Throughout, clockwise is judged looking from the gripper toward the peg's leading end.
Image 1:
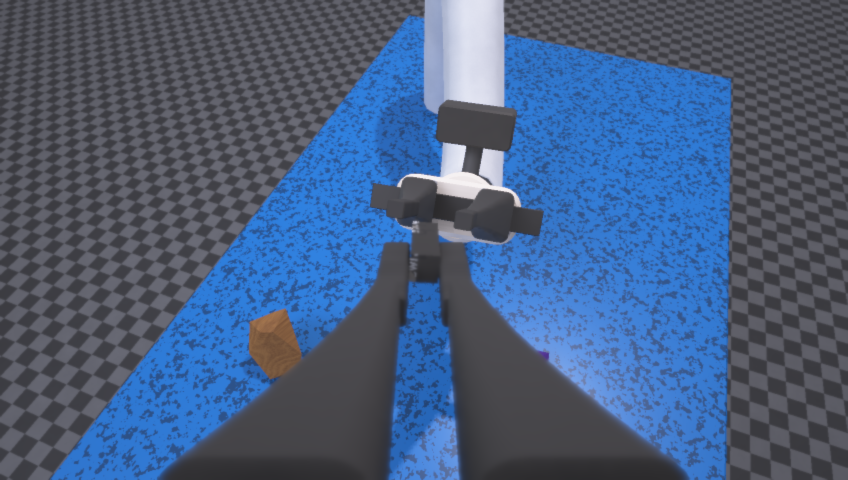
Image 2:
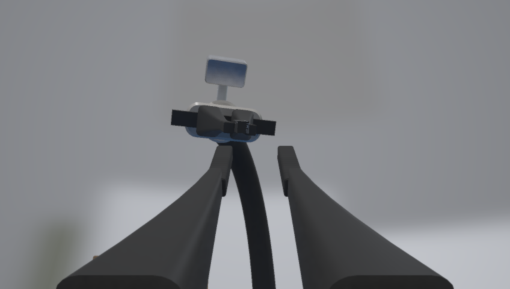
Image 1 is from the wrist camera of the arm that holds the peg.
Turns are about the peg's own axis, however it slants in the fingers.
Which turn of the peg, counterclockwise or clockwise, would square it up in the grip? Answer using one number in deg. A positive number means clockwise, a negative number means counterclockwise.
-5
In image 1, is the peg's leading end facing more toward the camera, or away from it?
Away
